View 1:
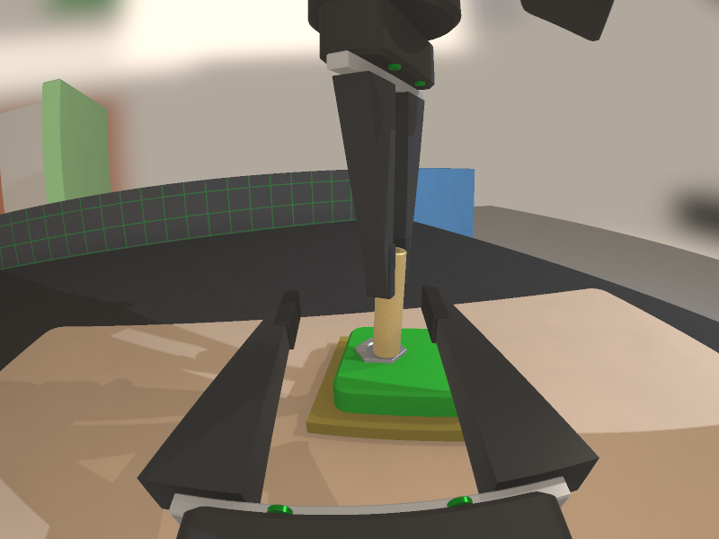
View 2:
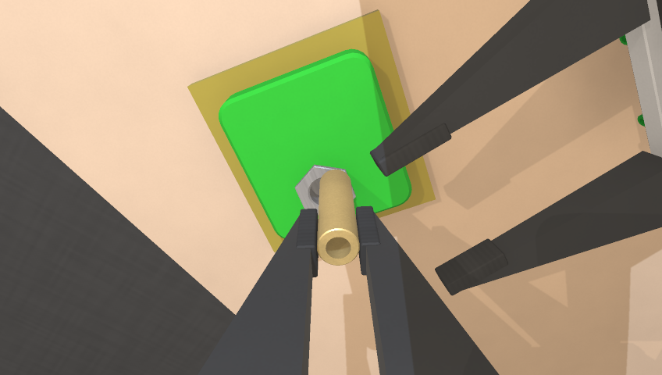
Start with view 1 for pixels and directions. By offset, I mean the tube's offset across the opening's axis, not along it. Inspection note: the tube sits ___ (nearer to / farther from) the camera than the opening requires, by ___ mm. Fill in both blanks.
Nearer to, 6.1 mm
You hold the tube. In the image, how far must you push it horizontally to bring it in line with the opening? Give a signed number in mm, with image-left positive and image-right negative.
+2.9 mm
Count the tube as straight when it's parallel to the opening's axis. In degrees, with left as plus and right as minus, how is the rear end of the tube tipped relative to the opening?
-2°
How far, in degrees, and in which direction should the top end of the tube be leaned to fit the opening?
2° to the left
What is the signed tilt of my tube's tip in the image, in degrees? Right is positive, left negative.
-2°
